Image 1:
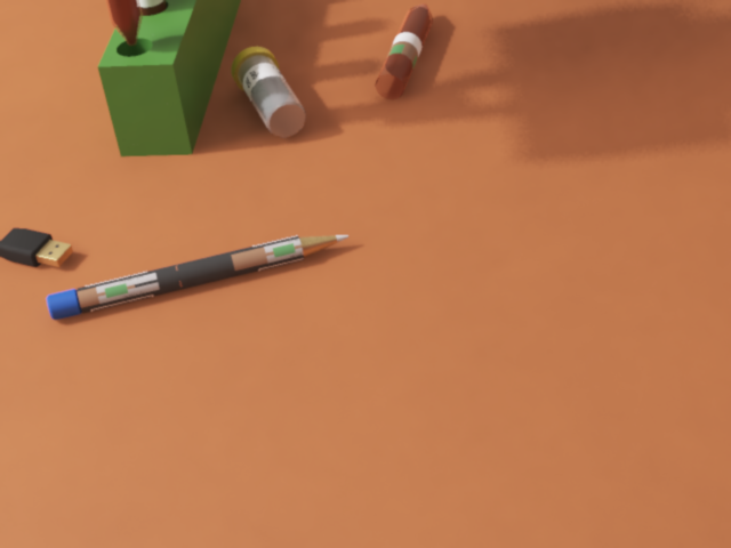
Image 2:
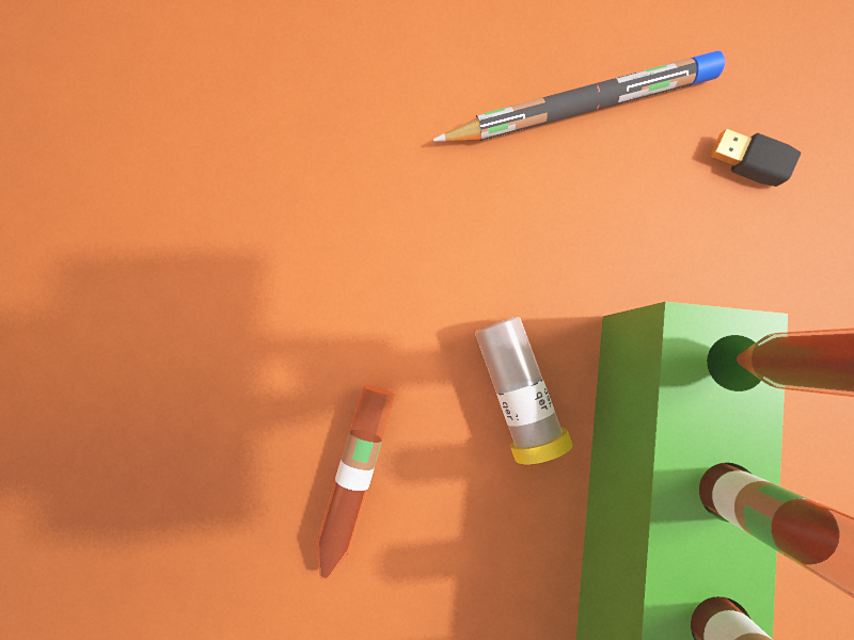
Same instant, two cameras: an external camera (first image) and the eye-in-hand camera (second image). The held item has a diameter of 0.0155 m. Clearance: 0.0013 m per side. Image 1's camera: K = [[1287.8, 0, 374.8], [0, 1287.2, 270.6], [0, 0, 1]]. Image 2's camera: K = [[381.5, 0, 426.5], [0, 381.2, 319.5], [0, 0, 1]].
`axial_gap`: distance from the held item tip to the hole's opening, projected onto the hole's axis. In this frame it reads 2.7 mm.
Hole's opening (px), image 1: (134, 47)
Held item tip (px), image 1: (132, 43)
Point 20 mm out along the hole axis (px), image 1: (125, 11)
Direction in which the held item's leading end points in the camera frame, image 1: [0.09, 0.76, 0.64]
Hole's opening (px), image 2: (736, 363)
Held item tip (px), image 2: (743, 359)
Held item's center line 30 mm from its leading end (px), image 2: (839, 362)
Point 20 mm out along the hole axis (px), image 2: (791, 365)
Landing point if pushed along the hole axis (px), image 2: (736, 359)
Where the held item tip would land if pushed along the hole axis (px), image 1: (133, 48)
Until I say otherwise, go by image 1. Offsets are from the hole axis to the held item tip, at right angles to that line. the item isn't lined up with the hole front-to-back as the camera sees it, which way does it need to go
back, away from the camera
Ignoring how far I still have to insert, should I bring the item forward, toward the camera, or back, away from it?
I should bring it back.
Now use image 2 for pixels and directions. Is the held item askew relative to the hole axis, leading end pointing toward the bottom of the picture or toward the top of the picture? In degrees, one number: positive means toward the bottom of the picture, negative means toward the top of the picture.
0
